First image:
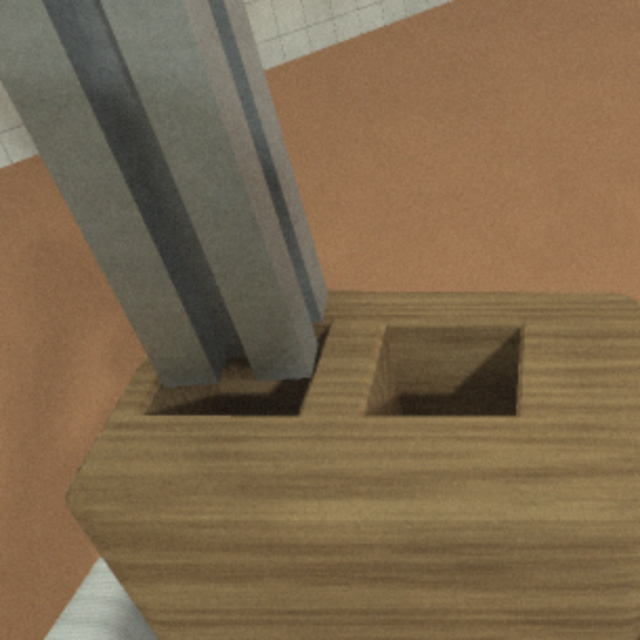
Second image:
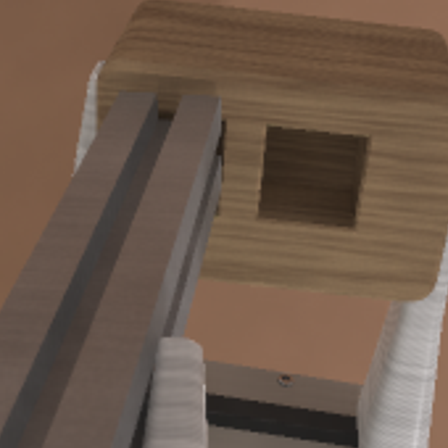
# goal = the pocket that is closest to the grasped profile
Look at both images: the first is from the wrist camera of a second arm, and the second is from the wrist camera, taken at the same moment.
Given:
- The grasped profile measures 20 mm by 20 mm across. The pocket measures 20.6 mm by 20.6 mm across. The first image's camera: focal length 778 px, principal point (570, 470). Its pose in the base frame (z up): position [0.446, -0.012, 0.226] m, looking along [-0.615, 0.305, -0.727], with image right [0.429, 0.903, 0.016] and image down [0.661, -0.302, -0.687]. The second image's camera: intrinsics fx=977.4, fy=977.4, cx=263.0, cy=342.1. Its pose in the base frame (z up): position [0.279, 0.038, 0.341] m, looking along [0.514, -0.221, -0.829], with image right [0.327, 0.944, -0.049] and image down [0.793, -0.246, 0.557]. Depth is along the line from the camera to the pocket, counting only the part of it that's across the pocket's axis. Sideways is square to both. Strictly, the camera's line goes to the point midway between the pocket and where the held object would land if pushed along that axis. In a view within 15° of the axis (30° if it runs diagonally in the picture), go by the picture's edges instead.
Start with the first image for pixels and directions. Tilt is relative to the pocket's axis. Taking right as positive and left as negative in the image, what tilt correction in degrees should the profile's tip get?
-2°

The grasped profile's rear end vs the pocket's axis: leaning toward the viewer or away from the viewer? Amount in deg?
1° toward

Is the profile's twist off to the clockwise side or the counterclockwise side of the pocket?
counterclockwise

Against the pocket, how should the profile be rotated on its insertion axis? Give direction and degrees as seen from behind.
Clockwise 4°

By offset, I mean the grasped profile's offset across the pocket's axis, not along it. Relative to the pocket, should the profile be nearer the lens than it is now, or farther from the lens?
Nearer
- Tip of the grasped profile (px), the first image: (251, 337)
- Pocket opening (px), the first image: (240, 363)
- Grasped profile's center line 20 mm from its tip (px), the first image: (202, 213)
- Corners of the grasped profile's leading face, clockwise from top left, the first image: (197, 301), (328, 293), (311, 377), (164, 387)
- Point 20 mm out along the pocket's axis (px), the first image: (194, 237)
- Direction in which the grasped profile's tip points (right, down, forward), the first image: [0.01, 0.67, 0.74]
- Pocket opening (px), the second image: (169, 164)
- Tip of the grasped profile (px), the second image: (171, 141)
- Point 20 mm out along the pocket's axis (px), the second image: (156, 206)
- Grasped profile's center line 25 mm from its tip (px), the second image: (150, 196)
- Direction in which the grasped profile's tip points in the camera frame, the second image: [0.08, -0.57, 0.82]
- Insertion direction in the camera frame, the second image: [0.05, -0.55, 0.83]
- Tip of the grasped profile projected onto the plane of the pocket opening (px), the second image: (172, 139)
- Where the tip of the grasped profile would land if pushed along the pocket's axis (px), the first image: (252, 341)
